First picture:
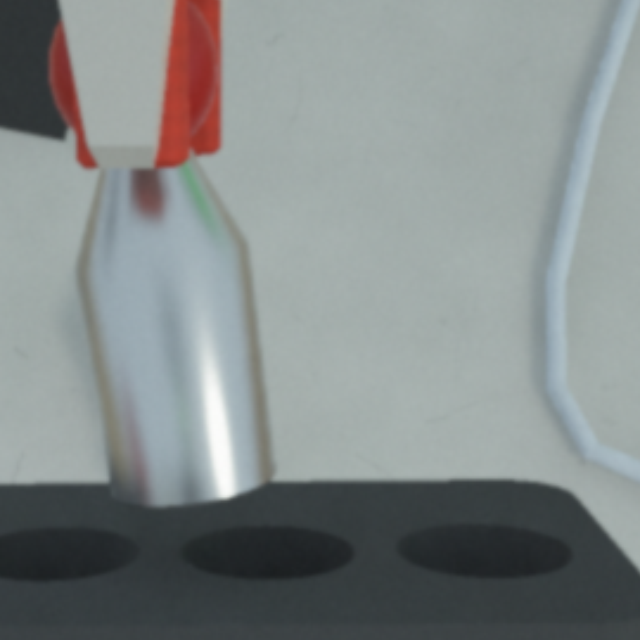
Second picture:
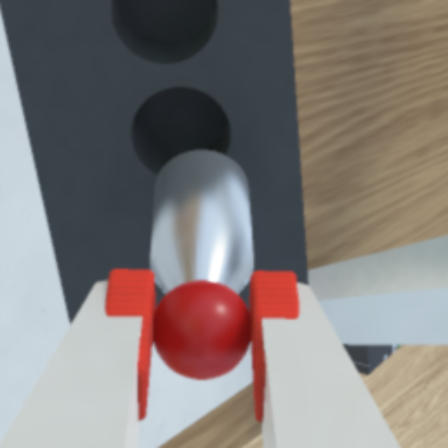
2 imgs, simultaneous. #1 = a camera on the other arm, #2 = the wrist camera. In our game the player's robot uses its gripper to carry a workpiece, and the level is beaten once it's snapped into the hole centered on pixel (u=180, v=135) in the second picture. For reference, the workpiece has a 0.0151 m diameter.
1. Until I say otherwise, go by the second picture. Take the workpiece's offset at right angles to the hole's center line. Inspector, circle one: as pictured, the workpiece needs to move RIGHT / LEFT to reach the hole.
Left
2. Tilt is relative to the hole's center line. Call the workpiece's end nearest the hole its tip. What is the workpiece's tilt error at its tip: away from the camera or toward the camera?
The tip is off by 7° toward the camera.
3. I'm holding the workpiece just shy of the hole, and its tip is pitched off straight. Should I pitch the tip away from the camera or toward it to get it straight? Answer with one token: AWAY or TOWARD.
AWAY
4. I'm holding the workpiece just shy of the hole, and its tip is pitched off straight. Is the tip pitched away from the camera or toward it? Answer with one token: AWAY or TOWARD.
TOWARD
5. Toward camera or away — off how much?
6.2 mm away from the camera.
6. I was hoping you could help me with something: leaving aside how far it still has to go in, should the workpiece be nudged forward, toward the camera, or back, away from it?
forward
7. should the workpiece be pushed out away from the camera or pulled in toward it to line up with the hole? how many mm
pulled in toward the camera, 6.2 mm
